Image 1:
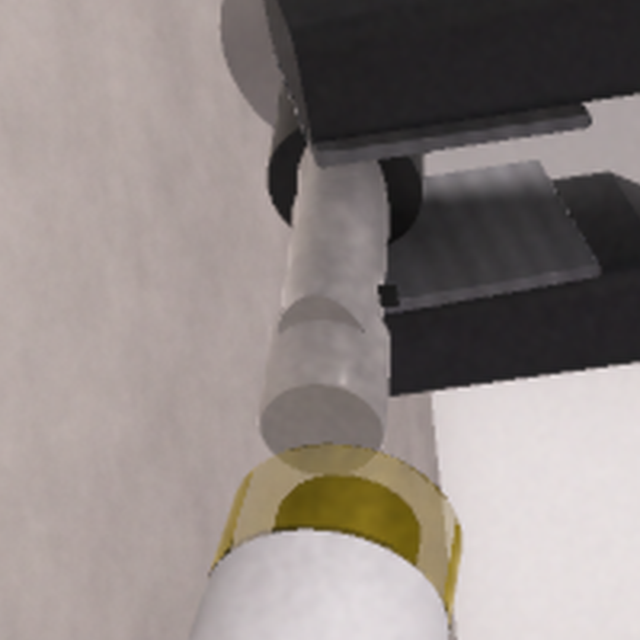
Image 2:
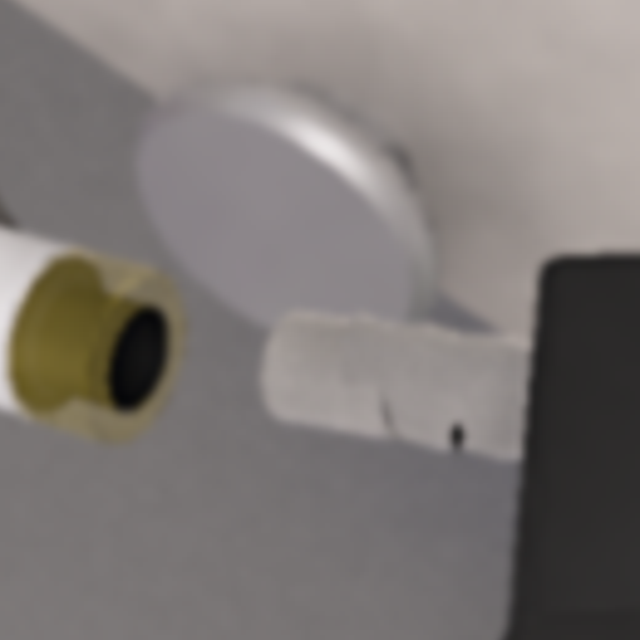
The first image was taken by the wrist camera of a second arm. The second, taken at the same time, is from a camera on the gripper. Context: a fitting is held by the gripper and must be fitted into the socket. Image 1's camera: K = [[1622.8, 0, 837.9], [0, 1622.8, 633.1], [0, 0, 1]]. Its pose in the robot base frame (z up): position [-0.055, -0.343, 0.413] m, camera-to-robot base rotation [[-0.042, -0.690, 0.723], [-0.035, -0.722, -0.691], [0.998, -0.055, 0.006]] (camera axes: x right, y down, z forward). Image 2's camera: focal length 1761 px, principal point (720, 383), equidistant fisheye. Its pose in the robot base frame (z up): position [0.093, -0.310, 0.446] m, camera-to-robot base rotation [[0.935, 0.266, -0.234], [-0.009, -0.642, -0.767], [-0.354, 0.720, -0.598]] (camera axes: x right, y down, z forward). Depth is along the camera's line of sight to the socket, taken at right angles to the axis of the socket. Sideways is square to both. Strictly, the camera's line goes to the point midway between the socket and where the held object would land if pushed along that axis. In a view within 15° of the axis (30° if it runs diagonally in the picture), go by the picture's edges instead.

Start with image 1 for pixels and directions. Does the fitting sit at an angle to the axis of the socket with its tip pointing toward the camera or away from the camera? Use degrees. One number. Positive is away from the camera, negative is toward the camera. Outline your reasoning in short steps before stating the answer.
Tip at (322, 431)
30 mm back along its center line: (345, 186)
If it were straight, that would be at (385, 205)
The difference has a component of 6.6 px toward the camera
At about 11.08 px/mm, that's 6.6 / 11.08 = 0.6 mm
Its rear end leans asin(0.6 / 30) = 1° that way, so its tip points away from the camera
Final answer: 1
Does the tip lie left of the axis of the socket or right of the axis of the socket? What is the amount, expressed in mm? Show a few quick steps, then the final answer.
Tip at (322, 431), socket at (349, 529)
Gap along the axis ≈ 11.0 mm
Pushed straight in, it lands at (292, 538)
Its miss has a component of 52.9 px left
Scale that way ≈ 17.19 px/mm
Offset = 52.9 / 17.19 = 3.1 mm
Final answer: Left, 3.1 mm
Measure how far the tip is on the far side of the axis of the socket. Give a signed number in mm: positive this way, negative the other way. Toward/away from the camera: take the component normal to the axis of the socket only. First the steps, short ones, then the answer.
Image 1: tip at (322, 431), socket at (349, 529)
Image 2: tip at (286, 364), socket at (139, 359)
Let g be the gap along the axis, d the offset away from image 1's camera, and s the offset to the right in image 1
s ≈ -3.1 mm
In image 1 it looks 5.9 mm out along the axis: 0.66 g - 0.75 d - 0.02 s = 5.9
In image 2 it looks 10.6 mm out along the axis: 0.86 g + 0.51 d - 0.08 s = 10.6
Solving: g = 10.9 mm, d = 1.8 mm
Final answer: 1.8
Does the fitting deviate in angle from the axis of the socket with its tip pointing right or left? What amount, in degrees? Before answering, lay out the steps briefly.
Tip at (322, 431)
30 mm back along its center line: (345, 186)
If it were straight, that would be at (385, 205)
The difference has a component of 43.3 px left
At about 13.42 px/mm, that's 43.3 / 13.42 = 3.2 mm
Its rear end leans asin(3.2 / 30) = 6° that way, so its tip points right
Final answer: Right, 6°
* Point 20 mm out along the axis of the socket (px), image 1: (393, 346)
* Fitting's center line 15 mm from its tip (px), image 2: (473, 394)
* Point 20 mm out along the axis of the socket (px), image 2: (371, 428)
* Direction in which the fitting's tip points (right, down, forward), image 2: [-0.97, -0.14, 0.21]
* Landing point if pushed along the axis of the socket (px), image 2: (164, 329)
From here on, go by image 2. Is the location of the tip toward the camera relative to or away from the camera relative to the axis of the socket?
Away
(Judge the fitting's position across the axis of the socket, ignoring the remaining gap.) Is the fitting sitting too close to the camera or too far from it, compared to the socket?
Too far
